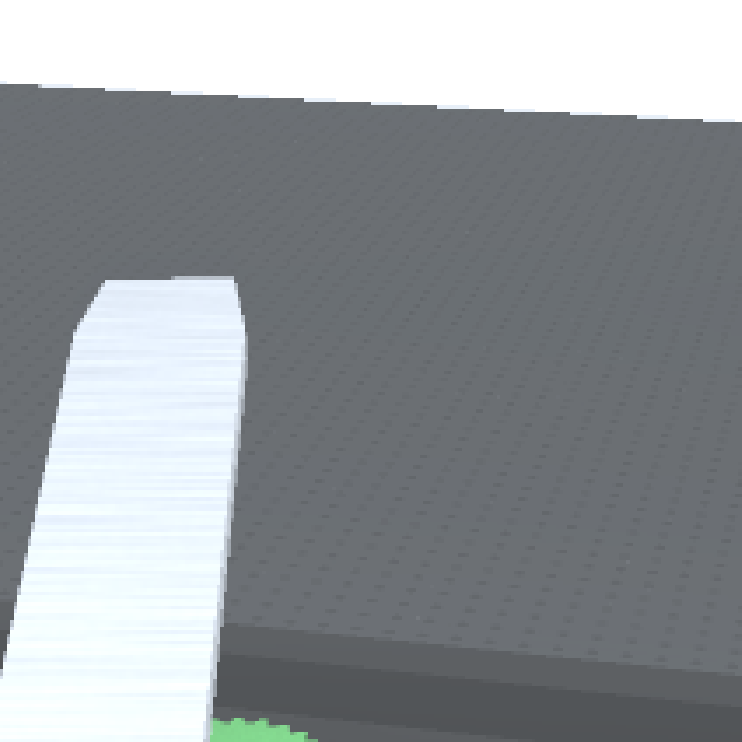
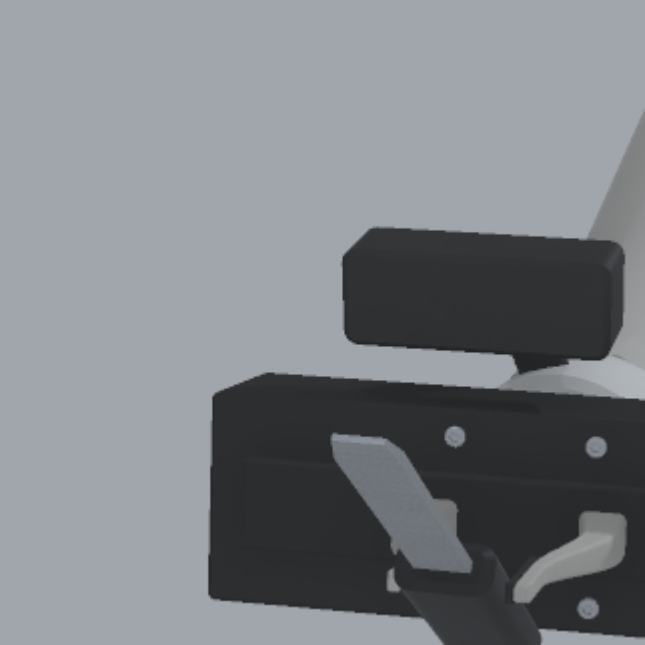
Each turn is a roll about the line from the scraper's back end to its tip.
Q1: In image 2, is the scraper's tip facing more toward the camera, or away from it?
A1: Toward
